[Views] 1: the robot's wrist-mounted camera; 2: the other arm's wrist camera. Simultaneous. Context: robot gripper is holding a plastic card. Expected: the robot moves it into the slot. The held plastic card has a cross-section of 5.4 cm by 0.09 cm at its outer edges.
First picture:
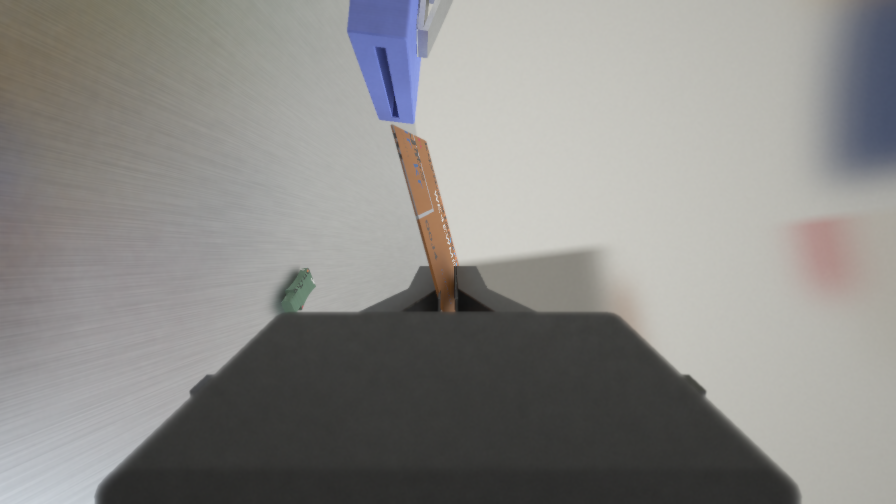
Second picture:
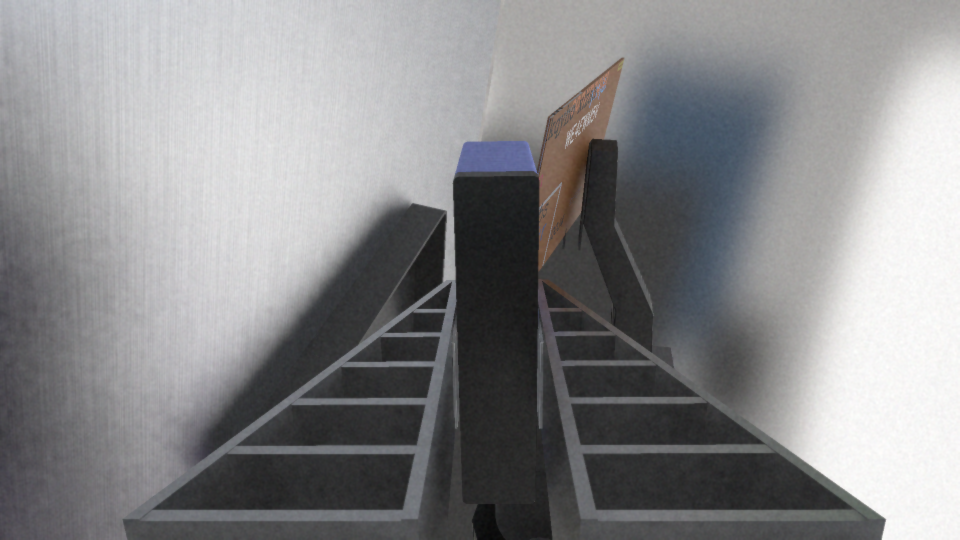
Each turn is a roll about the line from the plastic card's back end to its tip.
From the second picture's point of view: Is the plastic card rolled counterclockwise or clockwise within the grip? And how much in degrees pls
Clockwise, 8°
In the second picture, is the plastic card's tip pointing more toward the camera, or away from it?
Toward
